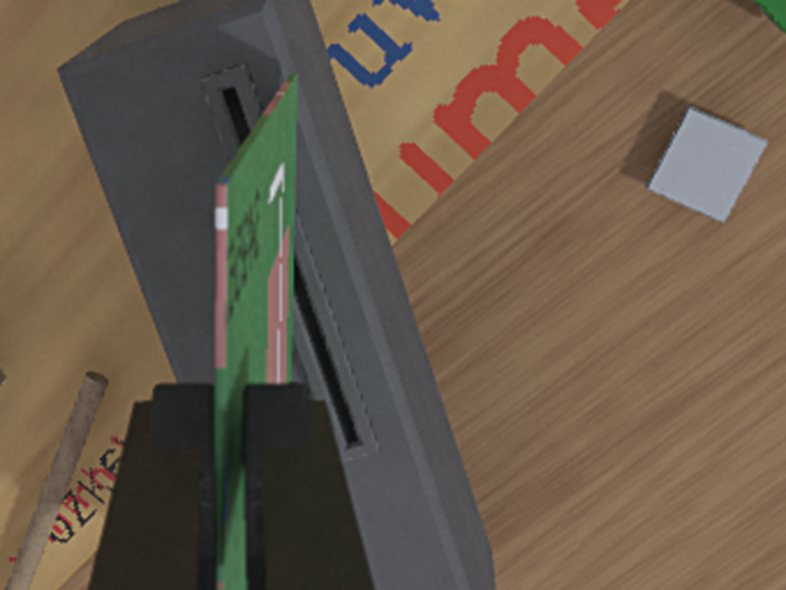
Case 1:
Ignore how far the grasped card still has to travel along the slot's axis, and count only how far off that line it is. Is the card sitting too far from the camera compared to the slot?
No

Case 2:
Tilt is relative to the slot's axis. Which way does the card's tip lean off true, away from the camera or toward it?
Away

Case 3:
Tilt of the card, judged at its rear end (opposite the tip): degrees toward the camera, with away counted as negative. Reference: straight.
2°

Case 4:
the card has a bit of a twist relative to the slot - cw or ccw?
cw

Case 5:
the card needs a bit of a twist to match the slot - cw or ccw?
ccw

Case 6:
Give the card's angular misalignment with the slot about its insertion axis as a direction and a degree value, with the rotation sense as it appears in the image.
clockwise 20 deg
